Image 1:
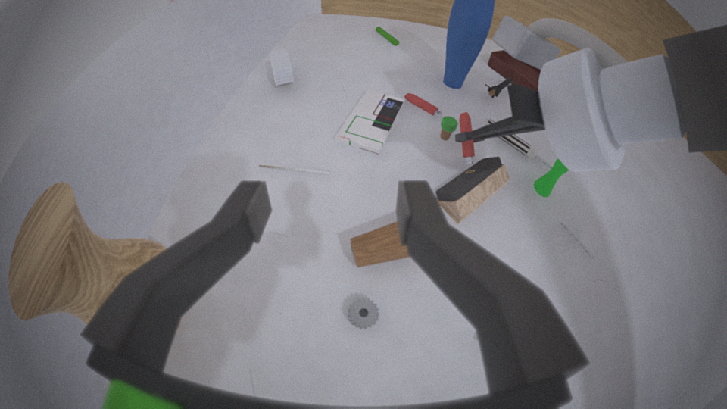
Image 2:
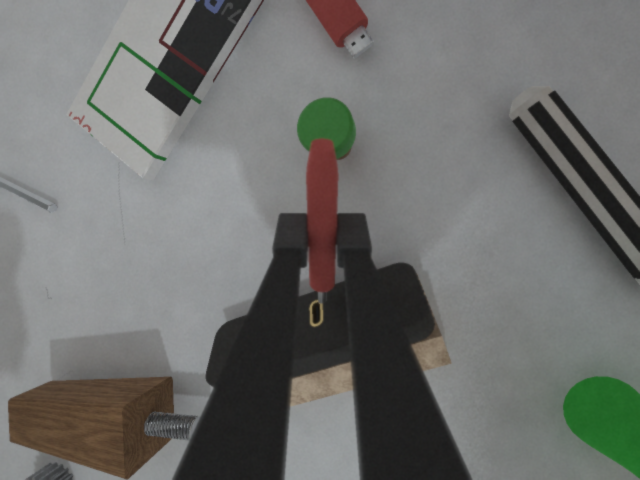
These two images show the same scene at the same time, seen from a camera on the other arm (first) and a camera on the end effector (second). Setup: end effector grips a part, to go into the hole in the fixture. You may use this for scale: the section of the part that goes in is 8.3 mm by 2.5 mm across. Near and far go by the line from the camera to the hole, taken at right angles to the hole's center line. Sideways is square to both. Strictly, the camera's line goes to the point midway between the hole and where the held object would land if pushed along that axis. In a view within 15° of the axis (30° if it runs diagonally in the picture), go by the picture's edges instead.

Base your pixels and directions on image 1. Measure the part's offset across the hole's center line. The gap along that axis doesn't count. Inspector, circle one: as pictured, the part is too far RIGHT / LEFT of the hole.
Right
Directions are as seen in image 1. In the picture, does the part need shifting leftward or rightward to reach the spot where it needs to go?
It needs shifting leftward.
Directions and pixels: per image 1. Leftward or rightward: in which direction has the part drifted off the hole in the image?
Rightward
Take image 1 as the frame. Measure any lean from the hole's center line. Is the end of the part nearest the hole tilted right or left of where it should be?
left
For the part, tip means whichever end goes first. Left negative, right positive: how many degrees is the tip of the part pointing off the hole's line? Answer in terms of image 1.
-16°
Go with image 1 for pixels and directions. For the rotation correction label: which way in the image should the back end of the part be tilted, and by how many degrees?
Left, 16°
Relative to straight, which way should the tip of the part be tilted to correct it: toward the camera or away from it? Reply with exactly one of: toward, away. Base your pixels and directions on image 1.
away
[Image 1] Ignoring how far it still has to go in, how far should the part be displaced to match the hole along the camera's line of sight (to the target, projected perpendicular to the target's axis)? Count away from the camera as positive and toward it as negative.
-4 mm
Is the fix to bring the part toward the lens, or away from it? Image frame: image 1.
Toward the lens, 4 mm.
